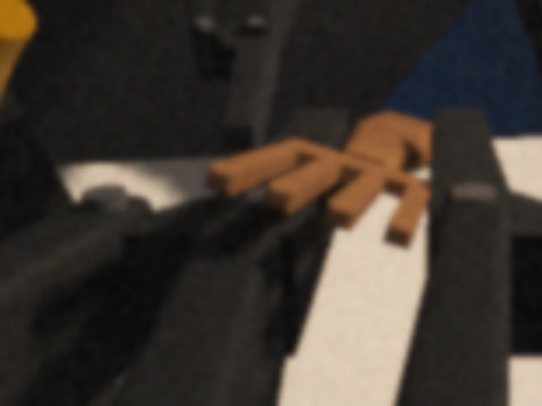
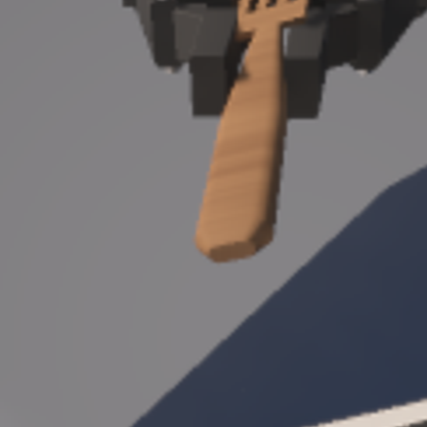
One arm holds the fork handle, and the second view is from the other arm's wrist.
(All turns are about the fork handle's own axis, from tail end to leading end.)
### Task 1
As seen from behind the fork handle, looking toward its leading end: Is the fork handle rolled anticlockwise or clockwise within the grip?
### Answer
Clockwise
